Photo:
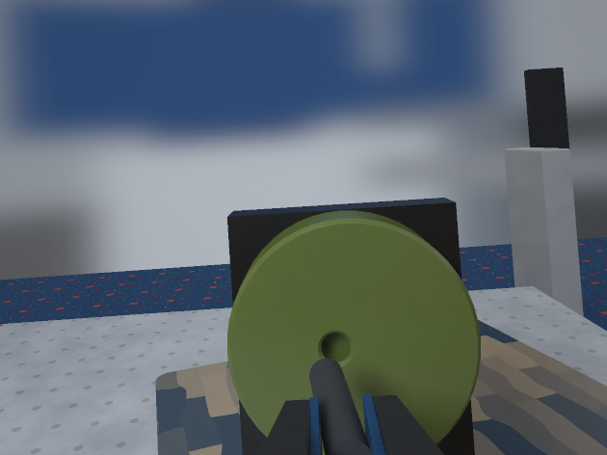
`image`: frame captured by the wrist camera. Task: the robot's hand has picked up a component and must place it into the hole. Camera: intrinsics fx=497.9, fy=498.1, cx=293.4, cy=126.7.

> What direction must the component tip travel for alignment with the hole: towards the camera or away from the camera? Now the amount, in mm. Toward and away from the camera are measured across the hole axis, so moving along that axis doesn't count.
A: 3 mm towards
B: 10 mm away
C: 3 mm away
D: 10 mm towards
C
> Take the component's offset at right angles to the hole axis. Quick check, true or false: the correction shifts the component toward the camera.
False
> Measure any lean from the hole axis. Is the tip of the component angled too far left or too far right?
Too far left
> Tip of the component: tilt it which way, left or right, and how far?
6° to the right
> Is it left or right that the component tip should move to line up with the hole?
right
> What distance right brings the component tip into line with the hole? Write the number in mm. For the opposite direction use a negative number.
4
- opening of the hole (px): (336, 349)
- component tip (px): (326, 375)
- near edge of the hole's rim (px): (334, 334)
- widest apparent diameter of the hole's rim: 30 px
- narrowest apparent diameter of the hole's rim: 29 px
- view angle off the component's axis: 26 degrees
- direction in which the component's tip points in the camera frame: [-0.07, 0.03, 1.00]
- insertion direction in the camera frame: [0.03, 0.02, 1.00]
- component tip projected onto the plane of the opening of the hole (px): (323, 341)
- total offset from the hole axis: 5 mm
